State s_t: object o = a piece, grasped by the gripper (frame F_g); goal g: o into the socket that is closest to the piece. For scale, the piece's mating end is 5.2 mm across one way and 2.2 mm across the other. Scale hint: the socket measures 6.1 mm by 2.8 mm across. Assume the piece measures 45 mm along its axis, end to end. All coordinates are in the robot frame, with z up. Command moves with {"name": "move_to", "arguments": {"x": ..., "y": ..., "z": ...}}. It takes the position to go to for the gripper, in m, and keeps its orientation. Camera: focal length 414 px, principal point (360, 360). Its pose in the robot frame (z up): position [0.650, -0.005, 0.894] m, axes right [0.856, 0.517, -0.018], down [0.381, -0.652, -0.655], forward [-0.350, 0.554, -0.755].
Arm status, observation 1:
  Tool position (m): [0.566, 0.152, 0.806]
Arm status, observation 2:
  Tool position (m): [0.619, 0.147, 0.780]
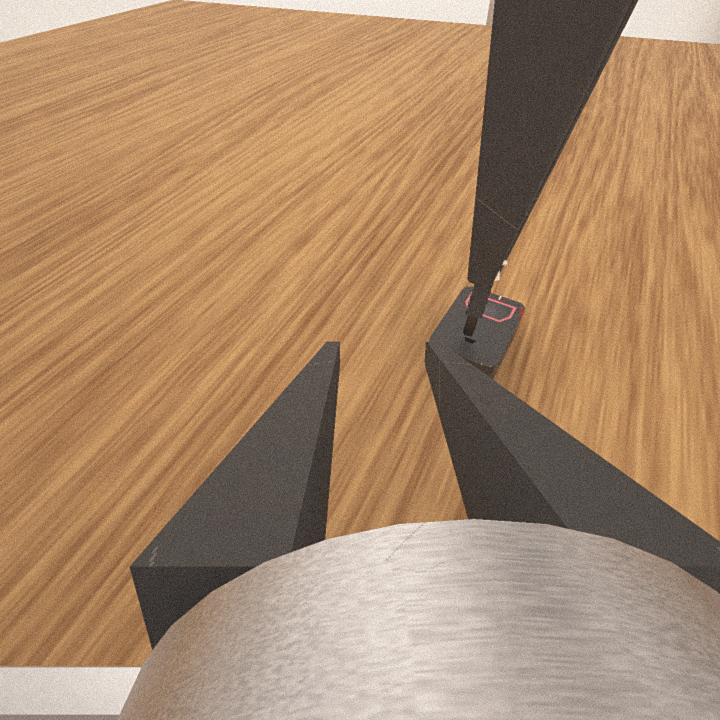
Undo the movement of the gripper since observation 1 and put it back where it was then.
{"name": "move_to", "arguments": {"x": 0.566, "y": 0.152, "z": 0.806}}
